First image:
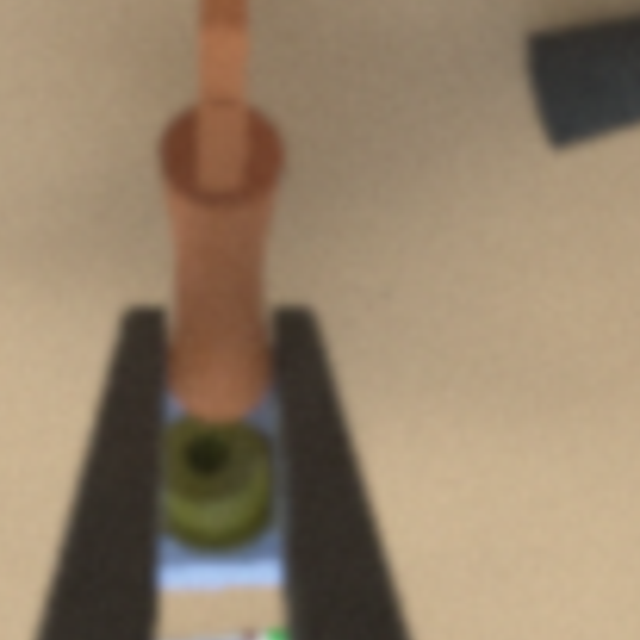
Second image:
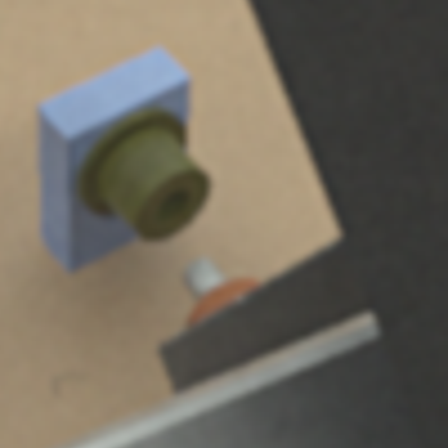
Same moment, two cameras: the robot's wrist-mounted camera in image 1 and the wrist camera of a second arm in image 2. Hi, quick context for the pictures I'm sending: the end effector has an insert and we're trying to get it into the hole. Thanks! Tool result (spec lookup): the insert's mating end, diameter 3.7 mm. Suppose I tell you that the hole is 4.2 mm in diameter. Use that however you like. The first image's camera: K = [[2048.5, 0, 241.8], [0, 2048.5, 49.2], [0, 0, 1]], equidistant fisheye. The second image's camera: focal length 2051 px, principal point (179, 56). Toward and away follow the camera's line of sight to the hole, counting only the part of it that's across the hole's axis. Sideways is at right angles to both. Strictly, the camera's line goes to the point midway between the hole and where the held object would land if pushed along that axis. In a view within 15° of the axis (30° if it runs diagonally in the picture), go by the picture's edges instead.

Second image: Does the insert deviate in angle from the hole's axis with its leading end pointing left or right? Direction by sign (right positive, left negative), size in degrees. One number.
+6.8
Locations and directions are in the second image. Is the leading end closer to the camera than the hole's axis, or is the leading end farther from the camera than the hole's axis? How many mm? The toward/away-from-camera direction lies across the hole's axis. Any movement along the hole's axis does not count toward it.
Farther, 1 mm
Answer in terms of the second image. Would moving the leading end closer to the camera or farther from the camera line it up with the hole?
Closer
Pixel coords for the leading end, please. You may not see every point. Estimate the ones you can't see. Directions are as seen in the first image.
(218, 400)
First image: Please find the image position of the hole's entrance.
(206, 455)
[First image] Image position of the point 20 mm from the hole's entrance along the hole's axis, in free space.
(174, 359)
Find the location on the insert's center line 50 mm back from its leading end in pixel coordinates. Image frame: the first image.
(222, 76)
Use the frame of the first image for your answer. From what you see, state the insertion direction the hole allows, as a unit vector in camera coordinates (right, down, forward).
[0.11, 0.56, 0.82]
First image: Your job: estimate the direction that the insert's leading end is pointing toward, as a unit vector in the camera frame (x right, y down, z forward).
[-0.02, 0.57, 0.82]
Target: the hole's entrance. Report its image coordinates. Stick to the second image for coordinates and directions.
(173, 205)
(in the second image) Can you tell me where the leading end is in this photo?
(197, 270)
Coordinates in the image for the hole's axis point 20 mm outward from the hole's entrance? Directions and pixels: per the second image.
(294, 333)
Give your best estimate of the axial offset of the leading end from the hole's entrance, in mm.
7 mm
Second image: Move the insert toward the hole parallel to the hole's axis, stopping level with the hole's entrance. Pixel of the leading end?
(158, 228)
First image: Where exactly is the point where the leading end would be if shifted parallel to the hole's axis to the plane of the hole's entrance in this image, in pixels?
(228, 431)
